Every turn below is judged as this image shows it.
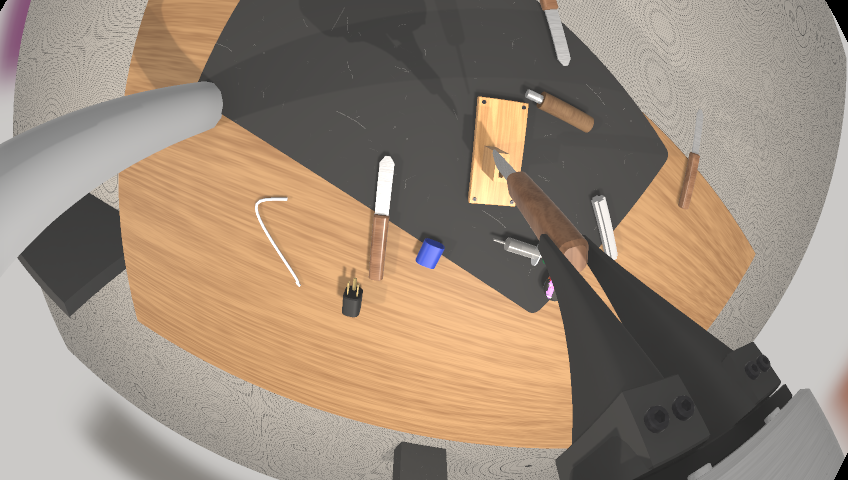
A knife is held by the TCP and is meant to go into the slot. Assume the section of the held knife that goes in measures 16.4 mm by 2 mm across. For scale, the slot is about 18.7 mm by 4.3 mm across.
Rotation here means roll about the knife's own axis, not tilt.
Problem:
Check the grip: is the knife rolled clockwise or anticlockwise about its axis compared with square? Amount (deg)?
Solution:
Anticlockwise, 17°
